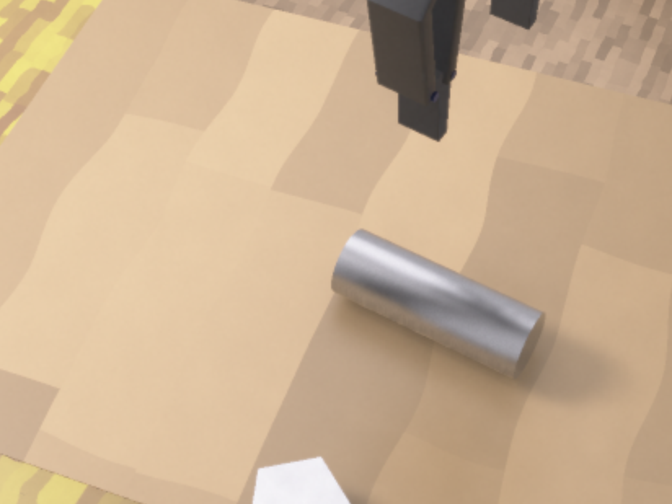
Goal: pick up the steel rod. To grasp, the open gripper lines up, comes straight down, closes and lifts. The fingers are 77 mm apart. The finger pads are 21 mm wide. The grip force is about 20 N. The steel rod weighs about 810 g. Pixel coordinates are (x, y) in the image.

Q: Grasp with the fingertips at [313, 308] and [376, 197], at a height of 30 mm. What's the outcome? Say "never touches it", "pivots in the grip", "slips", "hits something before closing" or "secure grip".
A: slips
